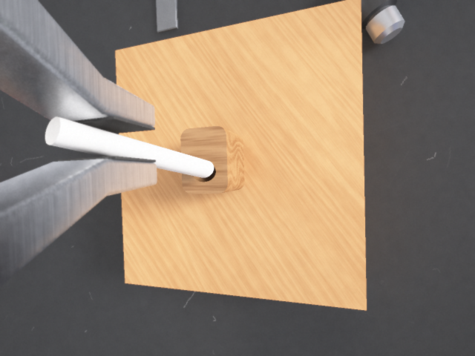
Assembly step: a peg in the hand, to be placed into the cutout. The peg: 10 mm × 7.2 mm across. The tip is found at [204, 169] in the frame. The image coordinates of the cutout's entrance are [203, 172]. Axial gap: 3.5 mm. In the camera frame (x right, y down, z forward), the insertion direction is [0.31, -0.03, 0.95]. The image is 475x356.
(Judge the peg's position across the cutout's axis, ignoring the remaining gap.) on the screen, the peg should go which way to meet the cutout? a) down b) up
a
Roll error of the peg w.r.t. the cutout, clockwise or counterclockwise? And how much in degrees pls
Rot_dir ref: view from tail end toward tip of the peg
0 degrees
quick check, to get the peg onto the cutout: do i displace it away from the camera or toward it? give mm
away from the camera, 2.0 mm
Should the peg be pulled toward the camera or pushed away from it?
pushed
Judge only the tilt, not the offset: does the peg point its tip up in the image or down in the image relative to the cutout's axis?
down
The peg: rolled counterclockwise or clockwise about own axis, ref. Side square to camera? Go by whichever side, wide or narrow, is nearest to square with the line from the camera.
counterclockwise
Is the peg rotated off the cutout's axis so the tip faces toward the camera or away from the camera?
toward
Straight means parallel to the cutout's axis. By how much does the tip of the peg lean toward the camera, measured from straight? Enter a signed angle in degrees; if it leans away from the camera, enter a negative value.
20°
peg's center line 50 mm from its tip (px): [78, 137]
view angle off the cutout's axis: 24 degrees
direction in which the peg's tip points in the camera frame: [0.61, 0.13, 0.78]
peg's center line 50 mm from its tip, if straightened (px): [120, 165]
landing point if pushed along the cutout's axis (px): [207, 169]
